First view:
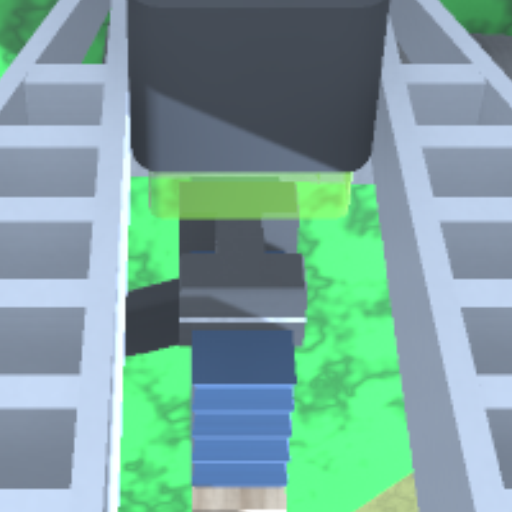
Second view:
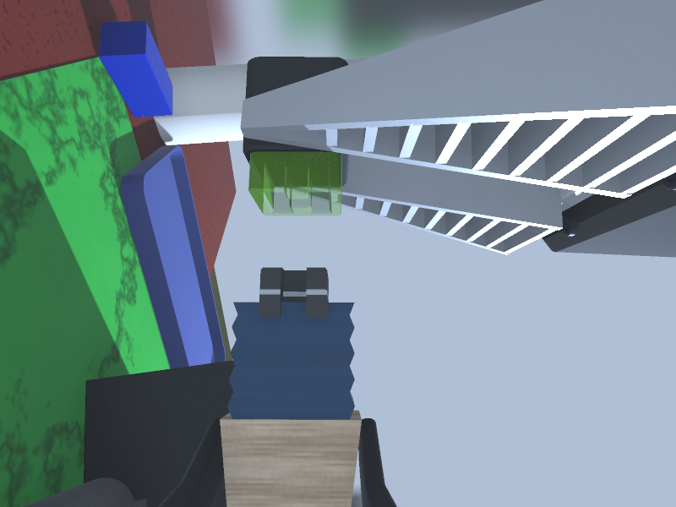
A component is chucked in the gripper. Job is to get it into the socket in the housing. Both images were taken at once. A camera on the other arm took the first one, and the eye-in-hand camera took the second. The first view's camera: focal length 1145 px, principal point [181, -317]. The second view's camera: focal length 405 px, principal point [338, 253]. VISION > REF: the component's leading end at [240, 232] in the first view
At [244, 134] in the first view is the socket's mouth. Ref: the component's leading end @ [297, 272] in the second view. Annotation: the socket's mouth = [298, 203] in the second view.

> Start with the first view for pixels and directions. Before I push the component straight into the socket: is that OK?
Yes. It's lined up and straight, so slide it straight in.
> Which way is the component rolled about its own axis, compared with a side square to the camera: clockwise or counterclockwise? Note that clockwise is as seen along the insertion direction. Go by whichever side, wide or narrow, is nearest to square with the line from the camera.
Clockwise
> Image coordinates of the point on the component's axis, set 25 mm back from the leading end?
[235, 367]
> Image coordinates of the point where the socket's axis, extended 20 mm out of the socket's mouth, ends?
[239, 260]
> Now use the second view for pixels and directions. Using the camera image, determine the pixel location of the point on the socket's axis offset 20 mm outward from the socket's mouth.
[296, 294]
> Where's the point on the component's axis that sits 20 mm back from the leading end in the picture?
[294, 369]
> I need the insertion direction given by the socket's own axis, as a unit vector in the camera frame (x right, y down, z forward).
[0.00, -0.98, 0.20]
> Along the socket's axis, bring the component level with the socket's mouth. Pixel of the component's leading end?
[298, 203]
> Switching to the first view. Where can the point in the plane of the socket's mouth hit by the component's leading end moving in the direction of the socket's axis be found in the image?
[244, 134]
